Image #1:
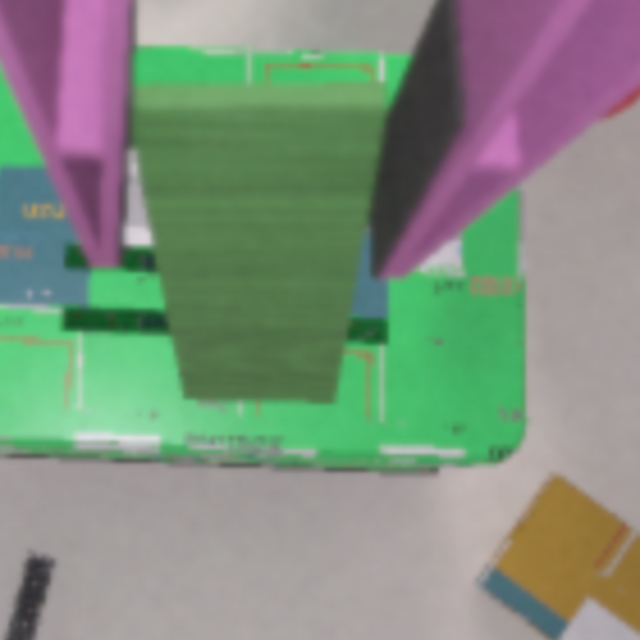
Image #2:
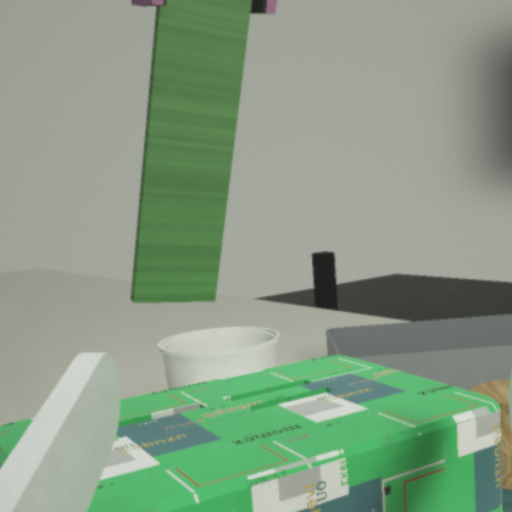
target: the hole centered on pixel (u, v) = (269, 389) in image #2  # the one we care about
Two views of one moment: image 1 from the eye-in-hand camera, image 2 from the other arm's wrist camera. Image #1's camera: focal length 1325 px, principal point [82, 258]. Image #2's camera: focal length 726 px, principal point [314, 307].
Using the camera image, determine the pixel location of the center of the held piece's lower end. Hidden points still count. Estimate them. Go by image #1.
[258, 394]

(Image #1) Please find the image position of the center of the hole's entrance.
[133, 321]

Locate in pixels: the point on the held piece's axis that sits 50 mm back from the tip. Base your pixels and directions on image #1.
[257, 283]

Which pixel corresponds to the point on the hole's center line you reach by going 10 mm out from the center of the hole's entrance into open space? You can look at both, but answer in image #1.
[135, 314]

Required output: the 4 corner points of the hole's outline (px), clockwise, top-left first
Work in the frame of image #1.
[62, 305], [205, 311], [205, 337], [61, 331]

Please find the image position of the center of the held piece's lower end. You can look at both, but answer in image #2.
[173, 301]

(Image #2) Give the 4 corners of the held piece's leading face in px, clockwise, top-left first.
[130, 300], [211, 299], [215, 301], [133, 303]

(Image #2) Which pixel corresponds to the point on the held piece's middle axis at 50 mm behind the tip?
[193, 119]

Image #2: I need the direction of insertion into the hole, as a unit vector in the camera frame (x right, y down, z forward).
[0.06, 0.98, 0.16]

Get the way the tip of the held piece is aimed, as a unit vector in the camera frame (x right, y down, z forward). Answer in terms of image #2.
[-0.15, 0.95, 0.27]

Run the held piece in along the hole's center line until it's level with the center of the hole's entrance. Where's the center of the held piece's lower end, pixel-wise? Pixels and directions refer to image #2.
[182, 393]

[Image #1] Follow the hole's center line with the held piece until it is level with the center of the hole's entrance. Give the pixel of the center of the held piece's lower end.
[241, 404]

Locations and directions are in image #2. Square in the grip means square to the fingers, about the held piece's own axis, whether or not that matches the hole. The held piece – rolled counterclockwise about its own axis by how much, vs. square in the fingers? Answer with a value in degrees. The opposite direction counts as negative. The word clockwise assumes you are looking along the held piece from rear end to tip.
-1

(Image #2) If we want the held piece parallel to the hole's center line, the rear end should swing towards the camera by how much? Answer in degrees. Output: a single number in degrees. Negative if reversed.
-8

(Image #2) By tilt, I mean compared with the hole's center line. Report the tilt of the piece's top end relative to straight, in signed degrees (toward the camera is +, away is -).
+8°

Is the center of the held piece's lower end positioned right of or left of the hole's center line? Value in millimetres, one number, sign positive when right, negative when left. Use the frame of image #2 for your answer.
-24.3

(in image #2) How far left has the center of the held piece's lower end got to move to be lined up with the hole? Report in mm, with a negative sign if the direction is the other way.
-24.3

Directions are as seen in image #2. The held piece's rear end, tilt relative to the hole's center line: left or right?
Right

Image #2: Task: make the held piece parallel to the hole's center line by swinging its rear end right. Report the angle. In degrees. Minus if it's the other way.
-11

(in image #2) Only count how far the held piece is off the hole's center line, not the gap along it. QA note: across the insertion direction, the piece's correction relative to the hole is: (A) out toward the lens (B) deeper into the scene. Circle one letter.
A

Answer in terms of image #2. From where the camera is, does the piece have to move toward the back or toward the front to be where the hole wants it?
front
